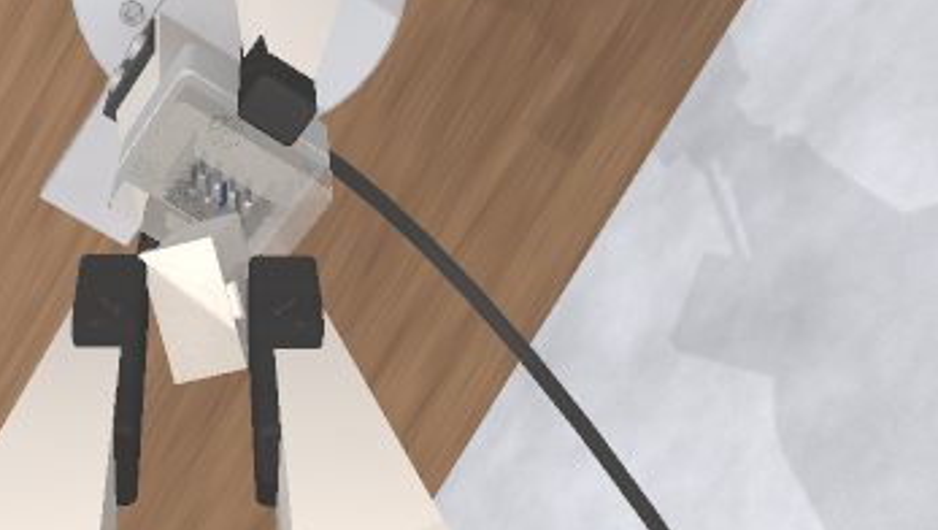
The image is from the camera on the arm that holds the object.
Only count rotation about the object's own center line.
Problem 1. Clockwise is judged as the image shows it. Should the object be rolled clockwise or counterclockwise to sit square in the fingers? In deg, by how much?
Clockwise, 15.9 degrees
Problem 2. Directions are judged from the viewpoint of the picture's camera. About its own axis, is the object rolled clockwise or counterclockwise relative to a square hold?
Counterclockwise
